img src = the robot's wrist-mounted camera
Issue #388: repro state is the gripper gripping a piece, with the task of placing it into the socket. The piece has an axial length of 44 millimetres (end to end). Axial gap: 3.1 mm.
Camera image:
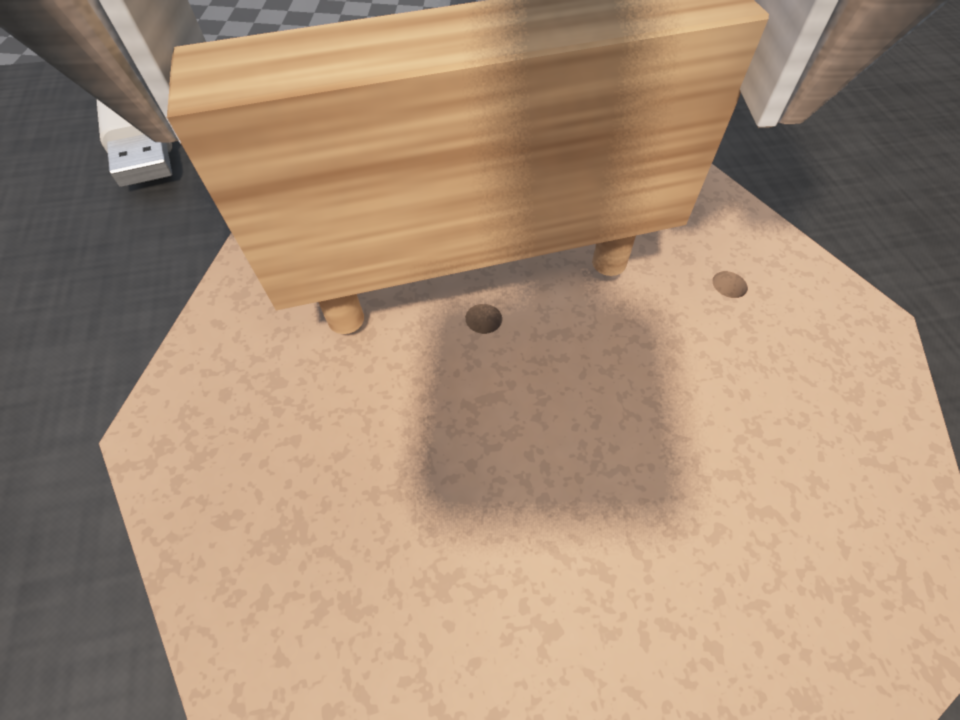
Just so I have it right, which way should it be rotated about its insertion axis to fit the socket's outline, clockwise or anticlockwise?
Clockwise
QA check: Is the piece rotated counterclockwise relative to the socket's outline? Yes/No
Yes
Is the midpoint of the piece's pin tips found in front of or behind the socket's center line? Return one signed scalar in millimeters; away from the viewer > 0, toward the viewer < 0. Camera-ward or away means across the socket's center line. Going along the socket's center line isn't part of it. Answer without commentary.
-6.8
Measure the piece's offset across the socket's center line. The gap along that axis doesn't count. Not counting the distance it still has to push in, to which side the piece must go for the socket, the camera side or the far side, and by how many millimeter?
To the far side, 6.8 mm.
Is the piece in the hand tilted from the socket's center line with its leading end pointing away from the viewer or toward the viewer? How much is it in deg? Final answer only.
away, 1°
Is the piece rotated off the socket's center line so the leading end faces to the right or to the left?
right
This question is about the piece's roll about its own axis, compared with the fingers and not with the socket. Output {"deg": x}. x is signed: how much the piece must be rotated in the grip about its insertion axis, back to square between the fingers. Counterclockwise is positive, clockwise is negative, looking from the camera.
{"deg": -13}
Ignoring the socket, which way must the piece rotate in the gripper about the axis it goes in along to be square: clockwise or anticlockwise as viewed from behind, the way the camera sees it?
clockwise
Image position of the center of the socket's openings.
(610, 300)
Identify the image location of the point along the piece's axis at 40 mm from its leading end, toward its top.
(475, 64)
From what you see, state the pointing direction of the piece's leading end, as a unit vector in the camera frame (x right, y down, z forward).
[0.02, 0.53, 0.85]
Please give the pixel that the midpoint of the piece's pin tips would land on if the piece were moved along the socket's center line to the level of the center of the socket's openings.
(480, 303)
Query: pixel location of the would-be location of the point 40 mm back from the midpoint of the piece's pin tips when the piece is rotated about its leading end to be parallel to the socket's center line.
(494, 64)
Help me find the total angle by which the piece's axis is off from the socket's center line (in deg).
3°
